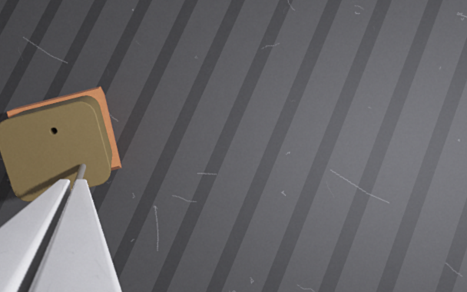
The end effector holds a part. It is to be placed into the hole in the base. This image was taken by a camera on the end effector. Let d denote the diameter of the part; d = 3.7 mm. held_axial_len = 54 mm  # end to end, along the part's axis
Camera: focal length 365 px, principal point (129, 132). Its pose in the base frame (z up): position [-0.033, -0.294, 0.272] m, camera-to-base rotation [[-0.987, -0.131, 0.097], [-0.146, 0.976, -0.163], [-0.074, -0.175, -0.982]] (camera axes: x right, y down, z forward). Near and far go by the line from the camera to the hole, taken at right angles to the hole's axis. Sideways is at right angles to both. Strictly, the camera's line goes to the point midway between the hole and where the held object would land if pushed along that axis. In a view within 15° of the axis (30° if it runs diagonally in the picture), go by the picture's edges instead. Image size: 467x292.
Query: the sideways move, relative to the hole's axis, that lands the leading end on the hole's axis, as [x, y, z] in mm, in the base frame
[18.4, -16.5, 8.9]
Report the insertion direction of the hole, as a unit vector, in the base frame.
[0.14, -0.35, -0.93]
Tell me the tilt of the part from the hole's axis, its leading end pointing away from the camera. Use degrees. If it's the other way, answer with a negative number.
-5
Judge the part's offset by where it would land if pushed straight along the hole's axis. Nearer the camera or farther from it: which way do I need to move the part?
Nearer the camera.
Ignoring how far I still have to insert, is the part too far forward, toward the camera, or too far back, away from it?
It's too far back.
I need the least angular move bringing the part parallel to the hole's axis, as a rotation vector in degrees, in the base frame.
[5, 0, 1]
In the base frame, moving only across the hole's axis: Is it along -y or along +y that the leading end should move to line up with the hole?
-y
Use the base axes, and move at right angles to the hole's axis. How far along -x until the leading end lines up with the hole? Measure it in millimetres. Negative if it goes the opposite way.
-18
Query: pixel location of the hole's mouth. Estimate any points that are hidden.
(53, 131)
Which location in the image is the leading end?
(82, 166)
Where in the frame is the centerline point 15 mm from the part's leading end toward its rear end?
(79, 176)
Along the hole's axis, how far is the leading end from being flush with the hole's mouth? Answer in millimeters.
2 mm
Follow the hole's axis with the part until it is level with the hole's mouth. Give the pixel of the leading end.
(83, 165)
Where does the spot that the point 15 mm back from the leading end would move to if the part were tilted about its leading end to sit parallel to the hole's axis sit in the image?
(79, 174)
